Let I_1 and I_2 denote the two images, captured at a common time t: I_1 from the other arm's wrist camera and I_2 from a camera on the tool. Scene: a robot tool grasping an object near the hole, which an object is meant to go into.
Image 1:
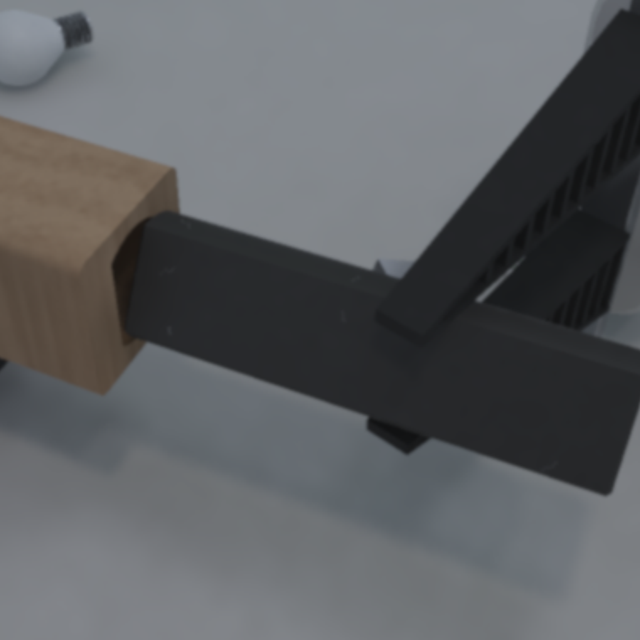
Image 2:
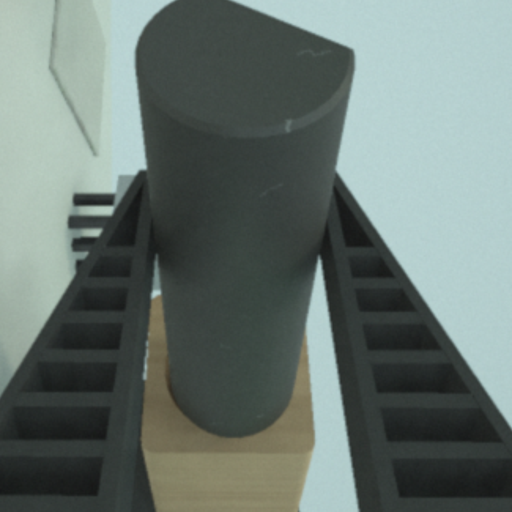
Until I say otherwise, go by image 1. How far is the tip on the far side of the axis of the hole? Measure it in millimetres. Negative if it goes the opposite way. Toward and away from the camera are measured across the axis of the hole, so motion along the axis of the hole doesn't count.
0.8

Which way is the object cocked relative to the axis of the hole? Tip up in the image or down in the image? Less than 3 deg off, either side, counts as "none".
none

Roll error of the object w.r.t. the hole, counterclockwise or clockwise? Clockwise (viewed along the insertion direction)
clockwise

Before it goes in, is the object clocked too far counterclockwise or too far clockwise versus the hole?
clockwise
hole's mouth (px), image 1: [138, 282]
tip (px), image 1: [149, 273]
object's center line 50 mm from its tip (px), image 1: [368, 342]
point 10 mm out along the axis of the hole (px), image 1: [179, 295]
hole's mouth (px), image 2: [227, 367]
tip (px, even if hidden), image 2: [232, 375]
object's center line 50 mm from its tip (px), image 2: [236, 261]
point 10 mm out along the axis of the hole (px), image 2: [228, 348]
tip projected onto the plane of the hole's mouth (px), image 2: [232, 377]
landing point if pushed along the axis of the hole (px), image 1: [143, 271]
